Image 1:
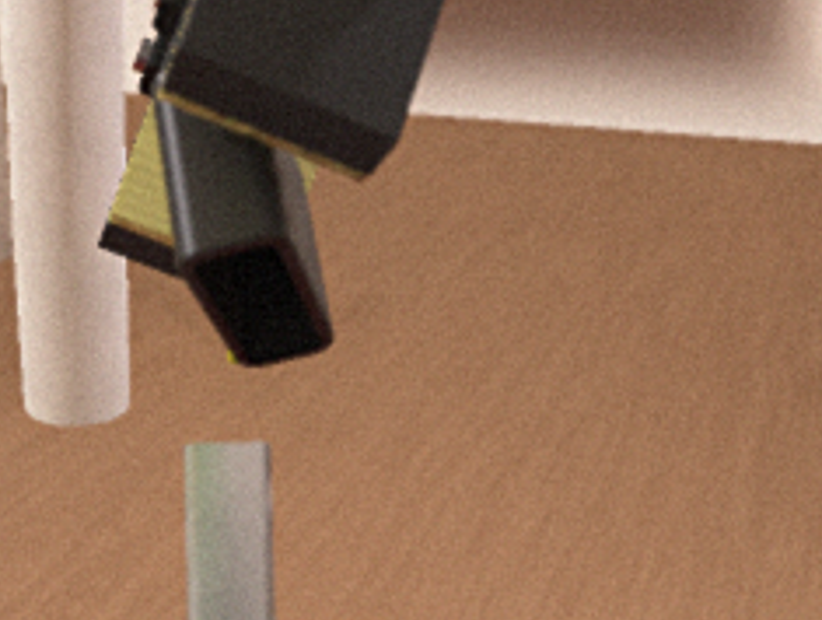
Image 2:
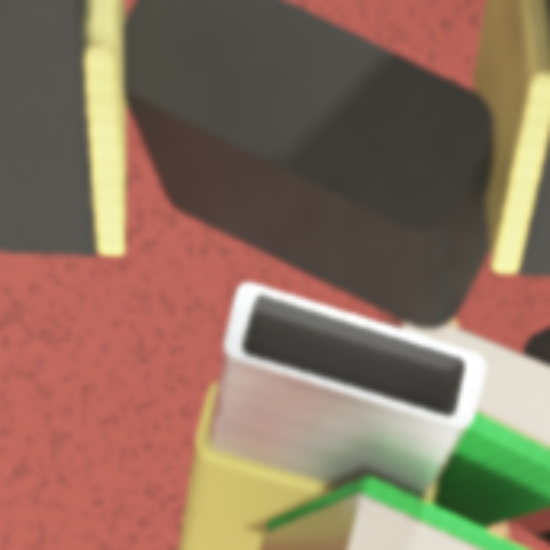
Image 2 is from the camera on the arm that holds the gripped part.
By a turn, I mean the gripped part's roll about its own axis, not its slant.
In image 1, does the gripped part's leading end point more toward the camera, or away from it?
Toward
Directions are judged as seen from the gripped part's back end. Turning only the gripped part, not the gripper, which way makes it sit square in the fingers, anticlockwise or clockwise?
Anticlockwise
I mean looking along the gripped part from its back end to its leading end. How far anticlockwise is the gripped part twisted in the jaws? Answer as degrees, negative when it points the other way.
-27
